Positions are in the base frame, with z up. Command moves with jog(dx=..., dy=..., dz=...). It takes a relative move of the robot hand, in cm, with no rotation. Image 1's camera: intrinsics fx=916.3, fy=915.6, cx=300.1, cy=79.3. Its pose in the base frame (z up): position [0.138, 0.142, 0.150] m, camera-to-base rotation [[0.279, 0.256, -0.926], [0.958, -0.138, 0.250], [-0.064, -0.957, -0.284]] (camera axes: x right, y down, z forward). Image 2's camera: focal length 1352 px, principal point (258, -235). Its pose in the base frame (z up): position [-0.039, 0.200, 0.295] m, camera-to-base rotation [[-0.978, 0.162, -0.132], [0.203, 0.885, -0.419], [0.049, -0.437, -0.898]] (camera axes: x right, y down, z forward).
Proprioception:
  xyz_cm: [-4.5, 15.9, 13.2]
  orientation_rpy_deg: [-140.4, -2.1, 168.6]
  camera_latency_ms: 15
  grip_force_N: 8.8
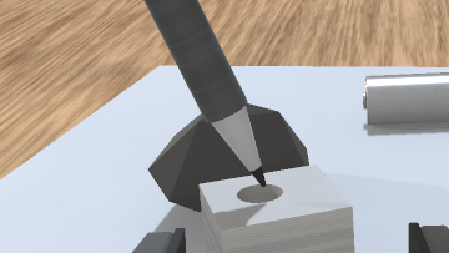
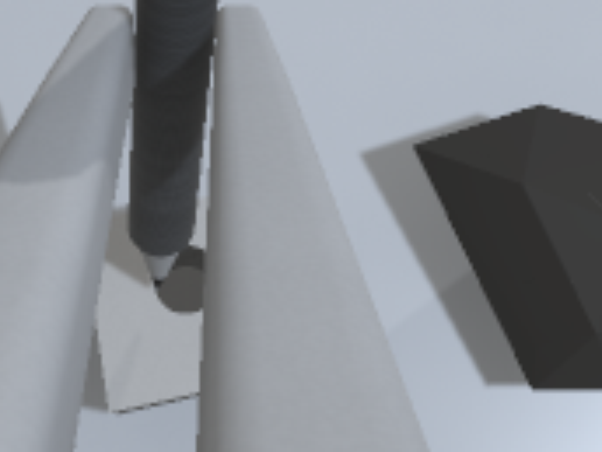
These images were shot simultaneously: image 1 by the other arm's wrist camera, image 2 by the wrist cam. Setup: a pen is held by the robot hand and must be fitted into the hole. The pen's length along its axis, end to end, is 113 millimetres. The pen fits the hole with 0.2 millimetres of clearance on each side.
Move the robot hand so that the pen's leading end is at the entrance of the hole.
jog(dx=-0.4, dy=0.0, dz=-0.3)
